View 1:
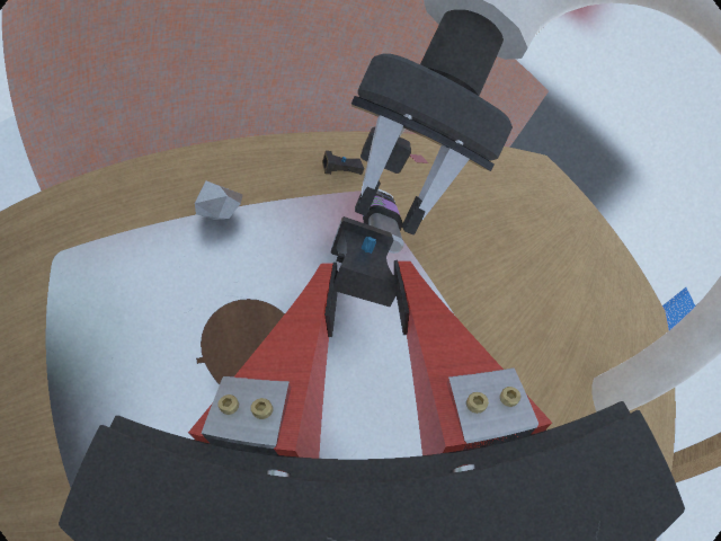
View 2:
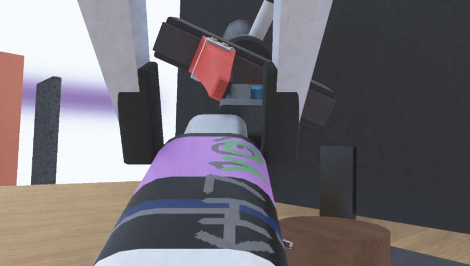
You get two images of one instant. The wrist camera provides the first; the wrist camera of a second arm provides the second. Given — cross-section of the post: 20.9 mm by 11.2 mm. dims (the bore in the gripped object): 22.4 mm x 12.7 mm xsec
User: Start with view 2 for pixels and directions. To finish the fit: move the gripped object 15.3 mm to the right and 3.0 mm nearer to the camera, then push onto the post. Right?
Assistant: Not yet. That move goes the wrong way. Tilt the gripped object's back end 4° further from the camera, pivoting on its leading end. Shift the gripped object 15.3 mm to the left and 3.0 mm nearer to the camera. Then guide it straight on.
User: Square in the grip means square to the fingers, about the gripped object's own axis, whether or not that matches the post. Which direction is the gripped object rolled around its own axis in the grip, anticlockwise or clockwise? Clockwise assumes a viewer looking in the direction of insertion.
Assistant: clockwise
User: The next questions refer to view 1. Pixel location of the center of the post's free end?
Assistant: (387, 243)
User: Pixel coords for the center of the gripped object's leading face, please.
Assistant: (361, 240)
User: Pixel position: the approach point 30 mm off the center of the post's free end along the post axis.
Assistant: (392, 270)
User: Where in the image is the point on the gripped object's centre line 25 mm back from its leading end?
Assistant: (363, 259)
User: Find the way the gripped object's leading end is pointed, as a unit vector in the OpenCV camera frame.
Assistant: [-0.03, -0.47, 0.88]
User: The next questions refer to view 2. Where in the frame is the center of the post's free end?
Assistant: (217, 128)
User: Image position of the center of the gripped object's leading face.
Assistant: (259, 131)
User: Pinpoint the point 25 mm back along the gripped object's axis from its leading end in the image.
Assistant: (255, 111)
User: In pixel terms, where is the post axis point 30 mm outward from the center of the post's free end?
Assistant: (220, 108)
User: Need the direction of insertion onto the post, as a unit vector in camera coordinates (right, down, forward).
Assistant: [0.00, 0.30, -0.95]
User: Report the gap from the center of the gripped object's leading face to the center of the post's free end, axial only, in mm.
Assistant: 3.2
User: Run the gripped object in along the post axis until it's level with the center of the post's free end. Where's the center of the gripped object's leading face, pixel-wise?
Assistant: (260, 134)
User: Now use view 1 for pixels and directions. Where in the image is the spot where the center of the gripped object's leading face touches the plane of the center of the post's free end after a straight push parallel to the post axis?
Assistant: (361, 237)
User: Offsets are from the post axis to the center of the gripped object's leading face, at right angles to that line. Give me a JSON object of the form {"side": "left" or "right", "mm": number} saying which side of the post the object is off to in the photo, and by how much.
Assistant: {"side": "left", "mm": 14.6}
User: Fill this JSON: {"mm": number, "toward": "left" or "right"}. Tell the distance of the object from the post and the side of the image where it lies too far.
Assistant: {"mm": 14.6, "toward": "left"}
